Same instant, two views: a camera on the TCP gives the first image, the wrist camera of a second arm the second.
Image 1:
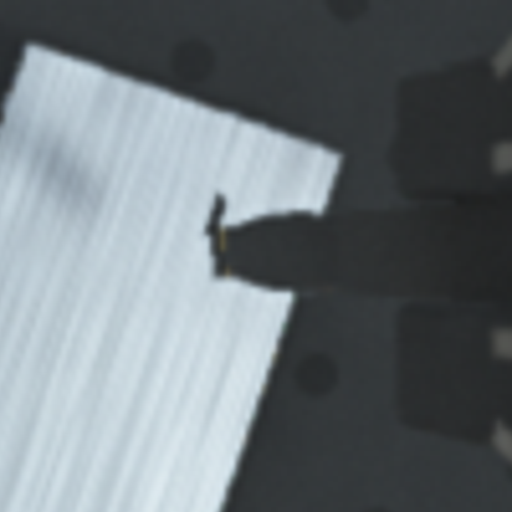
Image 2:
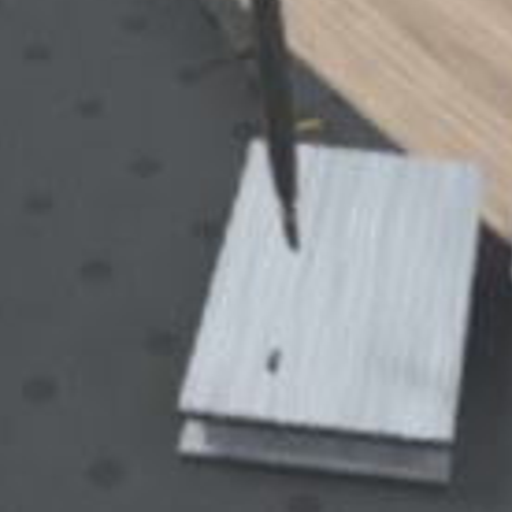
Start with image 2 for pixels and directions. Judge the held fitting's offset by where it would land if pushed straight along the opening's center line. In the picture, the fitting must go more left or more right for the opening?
More left
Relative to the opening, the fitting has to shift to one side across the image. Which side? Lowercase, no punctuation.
left
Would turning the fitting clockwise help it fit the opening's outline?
Yes.
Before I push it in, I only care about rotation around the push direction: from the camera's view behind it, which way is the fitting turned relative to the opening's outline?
Counterclockwise
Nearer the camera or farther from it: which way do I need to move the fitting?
Nearer the camera.
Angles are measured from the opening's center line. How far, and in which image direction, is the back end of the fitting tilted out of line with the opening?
6° to the left
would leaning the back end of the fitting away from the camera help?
yes
